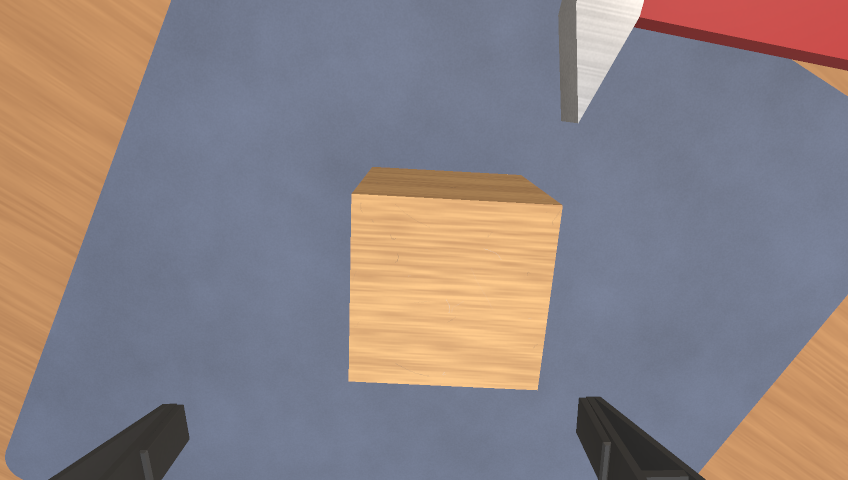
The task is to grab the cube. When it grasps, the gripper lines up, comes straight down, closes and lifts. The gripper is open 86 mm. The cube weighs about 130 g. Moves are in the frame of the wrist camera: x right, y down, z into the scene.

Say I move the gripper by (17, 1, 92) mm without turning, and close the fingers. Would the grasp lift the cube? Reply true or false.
false

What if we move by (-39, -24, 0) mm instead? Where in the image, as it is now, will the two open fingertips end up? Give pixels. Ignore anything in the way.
(9, 312) and (398, 305)

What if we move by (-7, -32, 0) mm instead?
(157, 274) and (546, 267)

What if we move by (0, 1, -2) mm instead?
(183, 430) and (579, 424)
